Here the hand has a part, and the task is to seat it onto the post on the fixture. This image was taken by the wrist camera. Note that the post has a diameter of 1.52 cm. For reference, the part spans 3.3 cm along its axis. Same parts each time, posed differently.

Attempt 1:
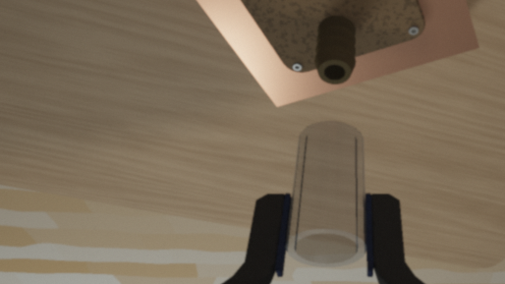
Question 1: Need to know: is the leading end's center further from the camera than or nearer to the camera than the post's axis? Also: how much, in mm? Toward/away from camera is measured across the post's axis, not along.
0.0 mm

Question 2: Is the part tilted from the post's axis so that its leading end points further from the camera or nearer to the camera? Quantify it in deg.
0°

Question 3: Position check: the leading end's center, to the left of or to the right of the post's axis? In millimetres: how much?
0.0 mm

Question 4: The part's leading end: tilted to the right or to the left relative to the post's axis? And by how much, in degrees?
0°
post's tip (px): (334, 72)

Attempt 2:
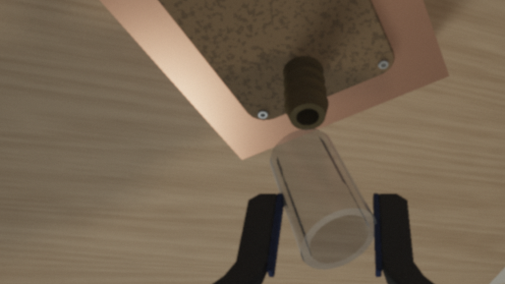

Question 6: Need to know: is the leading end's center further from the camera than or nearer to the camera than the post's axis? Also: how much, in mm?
1.3 mm further

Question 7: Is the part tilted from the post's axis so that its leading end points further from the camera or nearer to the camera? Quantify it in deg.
7° further

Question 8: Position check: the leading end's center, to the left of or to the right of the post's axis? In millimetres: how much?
2.8 mm left

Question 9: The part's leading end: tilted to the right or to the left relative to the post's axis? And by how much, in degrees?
13° left
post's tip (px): (307, 117)

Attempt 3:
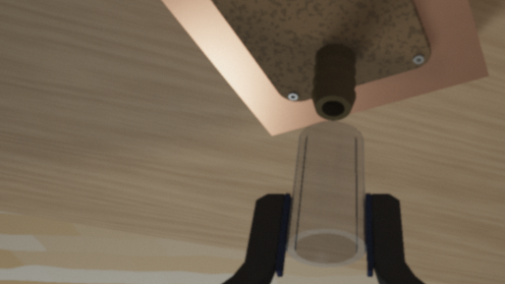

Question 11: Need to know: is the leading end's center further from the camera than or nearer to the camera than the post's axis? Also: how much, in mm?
0.0 mm

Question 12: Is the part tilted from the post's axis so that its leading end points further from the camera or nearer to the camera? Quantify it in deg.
0°

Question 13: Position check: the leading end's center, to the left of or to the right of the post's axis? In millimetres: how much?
0.1 mm left

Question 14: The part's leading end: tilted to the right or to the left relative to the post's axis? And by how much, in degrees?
0°
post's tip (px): (333, 108)

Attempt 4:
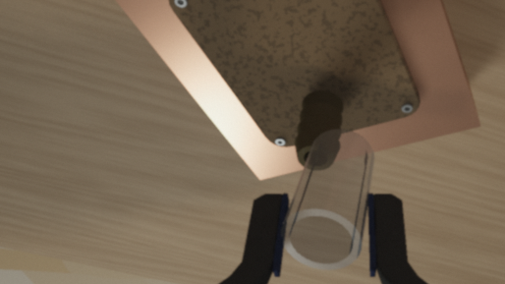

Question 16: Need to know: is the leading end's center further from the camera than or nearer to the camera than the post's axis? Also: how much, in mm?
5.2 mm nearer

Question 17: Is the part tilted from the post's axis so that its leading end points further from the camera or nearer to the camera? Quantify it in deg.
11° further

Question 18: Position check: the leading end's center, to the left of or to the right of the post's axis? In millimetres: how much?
8.3 mm right

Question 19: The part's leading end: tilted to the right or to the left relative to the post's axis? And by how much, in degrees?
7° right
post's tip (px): (315, 158)

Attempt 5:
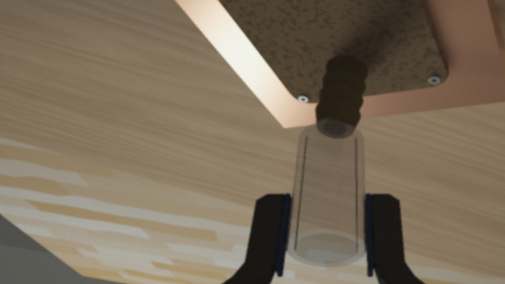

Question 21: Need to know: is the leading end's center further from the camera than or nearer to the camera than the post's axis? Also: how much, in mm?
1.8 mm nearer

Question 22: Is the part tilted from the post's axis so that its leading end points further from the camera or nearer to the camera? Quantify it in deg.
8° further

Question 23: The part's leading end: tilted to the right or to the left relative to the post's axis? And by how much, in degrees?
7° left
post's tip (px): (334, 128)
